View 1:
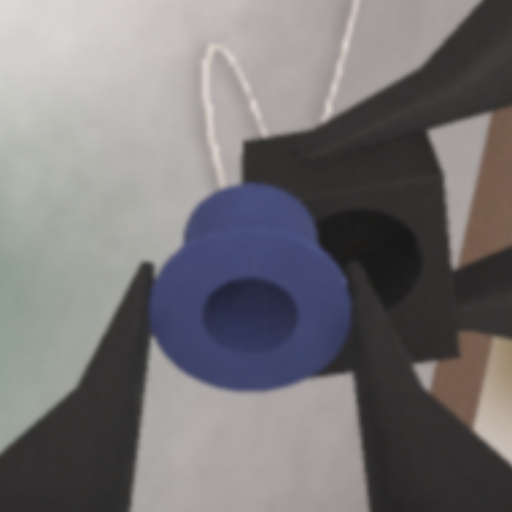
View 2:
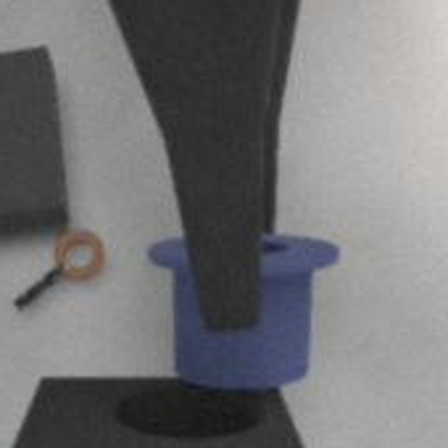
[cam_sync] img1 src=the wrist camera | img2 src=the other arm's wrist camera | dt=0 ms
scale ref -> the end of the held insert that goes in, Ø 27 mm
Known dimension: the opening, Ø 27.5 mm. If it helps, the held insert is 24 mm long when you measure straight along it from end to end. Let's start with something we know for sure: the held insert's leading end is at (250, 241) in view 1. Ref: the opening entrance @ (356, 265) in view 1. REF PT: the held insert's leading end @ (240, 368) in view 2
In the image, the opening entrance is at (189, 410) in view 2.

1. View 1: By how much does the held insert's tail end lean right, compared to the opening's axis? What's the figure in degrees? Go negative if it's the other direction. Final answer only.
-0.1

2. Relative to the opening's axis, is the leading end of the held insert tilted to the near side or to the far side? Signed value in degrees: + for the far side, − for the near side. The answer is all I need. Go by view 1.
-0.8

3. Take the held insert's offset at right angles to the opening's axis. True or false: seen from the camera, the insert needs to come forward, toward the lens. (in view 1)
False

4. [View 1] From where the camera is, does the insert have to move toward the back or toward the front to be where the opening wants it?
back
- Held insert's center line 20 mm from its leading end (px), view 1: (250, 302)
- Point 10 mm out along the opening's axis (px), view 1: (361, 294)
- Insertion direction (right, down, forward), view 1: [0.01, -0.50, 0.87]
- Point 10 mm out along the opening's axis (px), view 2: (189, 357)
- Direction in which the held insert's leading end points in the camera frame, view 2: [0.01, 0.95, 0.32]
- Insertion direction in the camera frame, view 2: [0.00, 0.95, 0.32]
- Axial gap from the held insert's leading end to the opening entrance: 1.7 mm
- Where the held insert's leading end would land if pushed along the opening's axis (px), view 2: (240, 376)
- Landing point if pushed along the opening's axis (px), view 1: (250, 236)

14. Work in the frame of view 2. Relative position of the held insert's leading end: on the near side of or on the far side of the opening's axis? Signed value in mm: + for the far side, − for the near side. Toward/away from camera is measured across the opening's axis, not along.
21.1

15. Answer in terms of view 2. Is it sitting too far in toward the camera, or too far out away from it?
Too far out away from it
